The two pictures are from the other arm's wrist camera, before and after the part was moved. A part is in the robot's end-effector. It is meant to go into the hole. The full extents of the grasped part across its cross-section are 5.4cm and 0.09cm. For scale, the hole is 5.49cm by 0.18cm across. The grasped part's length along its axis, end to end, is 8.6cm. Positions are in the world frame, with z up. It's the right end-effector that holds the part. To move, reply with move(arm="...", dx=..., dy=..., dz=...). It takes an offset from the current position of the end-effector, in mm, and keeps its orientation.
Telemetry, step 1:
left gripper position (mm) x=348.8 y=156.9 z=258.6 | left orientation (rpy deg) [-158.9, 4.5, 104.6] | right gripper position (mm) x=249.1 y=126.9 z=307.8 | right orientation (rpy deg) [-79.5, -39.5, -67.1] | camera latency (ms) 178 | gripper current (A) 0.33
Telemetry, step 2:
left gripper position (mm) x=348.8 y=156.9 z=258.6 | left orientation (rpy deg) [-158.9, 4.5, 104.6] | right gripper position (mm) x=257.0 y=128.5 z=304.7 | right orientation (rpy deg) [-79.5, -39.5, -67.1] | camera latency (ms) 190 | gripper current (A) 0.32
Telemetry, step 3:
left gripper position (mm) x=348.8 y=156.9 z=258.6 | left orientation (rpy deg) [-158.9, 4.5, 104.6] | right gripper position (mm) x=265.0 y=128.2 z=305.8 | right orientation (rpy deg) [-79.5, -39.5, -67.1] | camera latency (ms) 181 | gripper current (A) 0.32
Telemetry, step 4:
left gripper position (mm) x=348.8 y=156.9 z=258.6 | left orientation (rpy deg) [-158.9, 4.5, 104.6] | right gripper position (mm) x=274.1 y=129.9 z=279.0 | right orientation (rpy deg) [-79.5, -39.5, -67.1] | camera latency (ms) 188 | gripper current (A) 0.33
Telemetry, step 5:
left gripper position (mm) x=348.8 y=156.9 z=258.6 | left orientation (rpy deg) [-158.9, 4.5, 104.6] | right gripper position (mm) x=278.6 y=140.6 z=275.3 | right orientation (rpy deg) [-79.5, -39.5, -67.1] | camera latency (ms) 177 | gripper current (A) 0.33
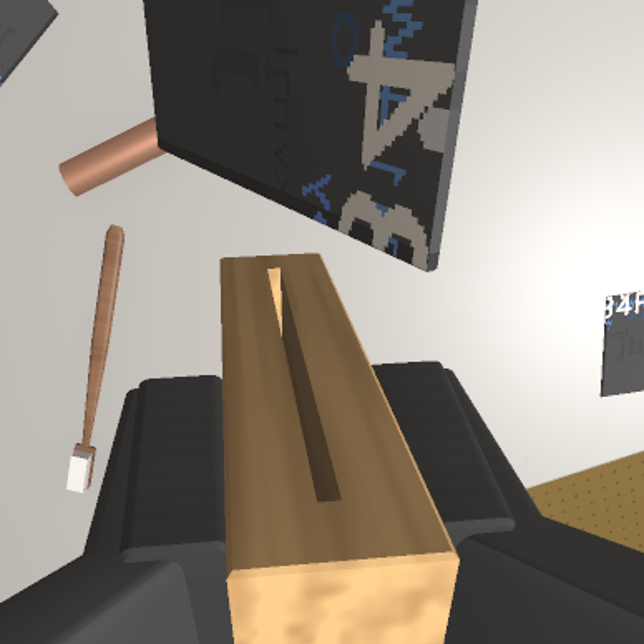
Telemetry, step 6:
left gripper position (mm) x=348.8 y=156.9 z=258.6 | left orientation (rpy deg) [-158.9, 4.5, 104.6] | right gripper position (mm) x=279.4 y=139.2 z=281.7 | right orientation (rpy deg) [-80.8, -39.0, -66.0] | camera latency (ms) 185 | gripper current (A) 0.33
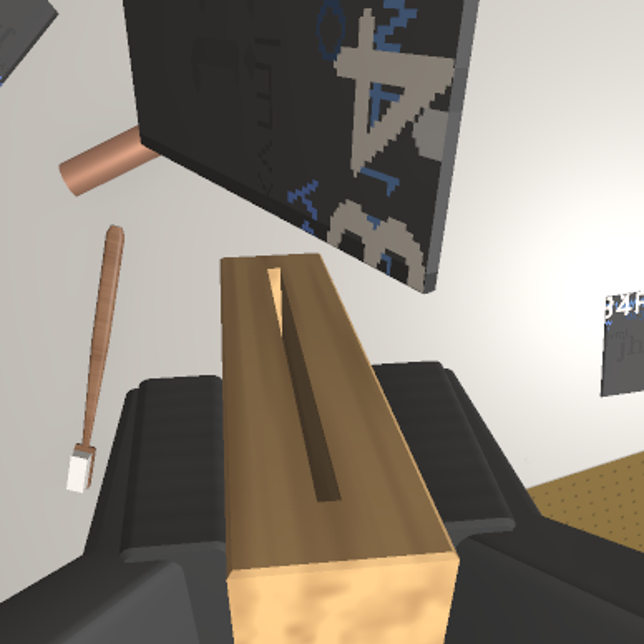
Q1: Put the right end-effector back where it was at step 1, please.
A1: move(arm="right", dx=-30.3, dy=-12.3, dz=26.1)

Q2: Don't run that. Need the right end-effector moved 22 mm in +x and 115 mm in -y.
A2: move(arm="right", dx=22.0, dy=-115.0, dz=0.0)
